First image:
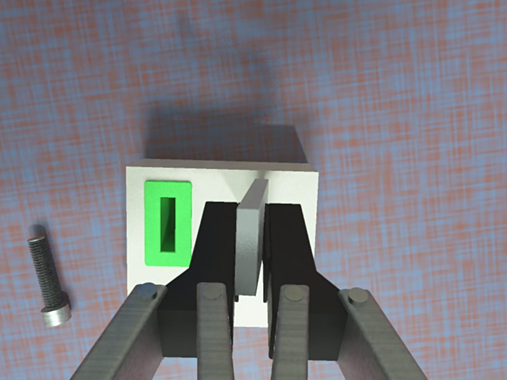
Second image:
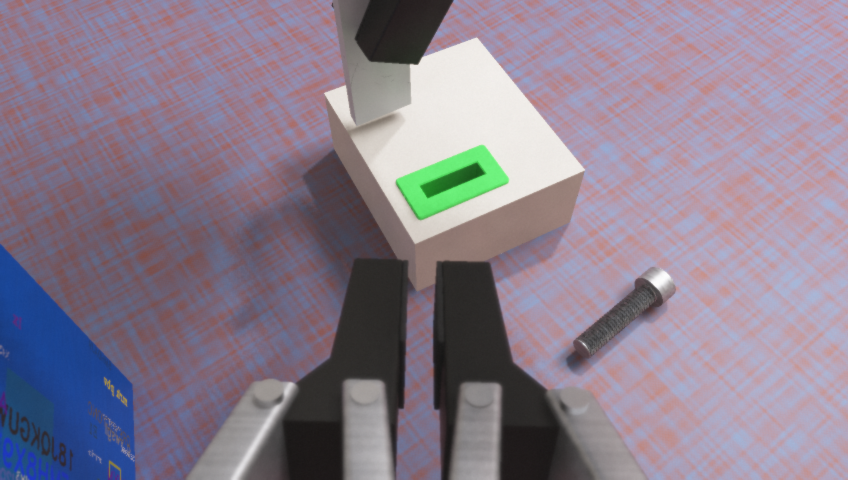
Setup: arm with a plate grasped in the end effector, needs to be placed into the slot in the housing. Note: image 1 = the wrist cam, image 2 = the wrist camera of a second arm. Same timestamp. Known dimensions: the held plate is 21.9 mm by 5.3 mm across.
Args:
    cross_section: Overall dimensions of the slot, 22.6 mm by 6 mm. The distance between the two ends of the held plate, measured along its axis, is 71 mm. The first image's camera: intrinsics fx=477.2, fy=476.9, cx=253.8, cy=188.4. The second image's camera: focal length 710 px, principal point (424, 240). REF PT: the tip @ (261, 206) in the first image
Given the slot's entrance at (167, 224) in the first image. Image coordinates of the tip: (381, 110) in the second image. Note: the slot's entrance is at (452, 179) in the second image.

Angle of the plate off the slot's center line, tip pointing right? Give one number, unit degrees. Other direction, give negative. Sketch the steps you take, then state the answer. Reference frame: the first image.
Tip at (261, 206)
50 mm back along its center line: (252, 233)
If it were straight, that would be at (265, 240)
The difference has a component of 13.4 px left
At about 3.46 px/mm, that's 13.4 / 3.46 = 3.9 mm
Its back end leans asin(3.9 / 50) = 4° that way, so its tip points right
Answer: +4

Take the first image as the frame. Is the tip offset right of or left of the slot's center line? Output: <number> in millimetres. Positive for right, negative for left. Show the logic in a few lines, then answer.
Tip at (261, 206), slot at (167, 224)
Gap along the axis ≈ 4.0 mm
Pushed straight in, it lands at (260, 204)
Its miss has a component of 93.2 px right
Scale that way ≈ 2.49 px/mm
Offset = 93.2 / 2.49 = 37.4 mm
Answer: +37.4

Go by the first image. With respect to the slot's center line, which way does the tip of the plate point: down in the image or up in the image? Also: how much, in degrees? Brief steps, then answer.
Tip at (261, 206)
50 mm back along its center line: (252, 233)
If it were straight, that would be at (265, 240)
The difference has a component of 6.7 px up in the image
At about 3.36 px/mm, that's 6.7 / 3.36 = 2.0 mm
Its back end leans asin(2.0 / 50) = 2° that way, so its tip points down in the image
Answer: down, 2°

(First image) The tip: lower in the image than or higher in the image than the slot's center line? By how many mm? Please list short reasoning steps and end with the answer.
Tip at (261, 206), slot at (167, 224)
Gap along the axis ≈ 4.0 mm
Pushed straight in, it lands at (260, 204)
Its miss has a component of 20.0 px up in the image
Scale that way ≈ 2.43 px/mm
Offset = 20.0 / 2.43 = 8.2 mm
Answer: higher, 8.2 mm
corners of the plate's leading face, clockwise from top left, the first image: (255, 178), (268, 179), (266, 234), (253, 233)
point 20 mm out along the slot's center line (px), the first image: (158, 237)
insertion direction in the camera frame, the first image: [-0.01, -0.16, 0.99]
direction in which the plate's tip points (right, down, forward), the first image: [0.06, -0.12, 0.99]
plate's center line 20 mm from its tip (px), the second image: (377, 72)
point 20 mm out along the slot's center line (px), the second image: (454, 140)
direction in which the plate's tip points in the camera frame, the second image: [0.01, 0.47, 0.88]
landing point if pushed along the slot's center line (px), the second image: (381, 117)
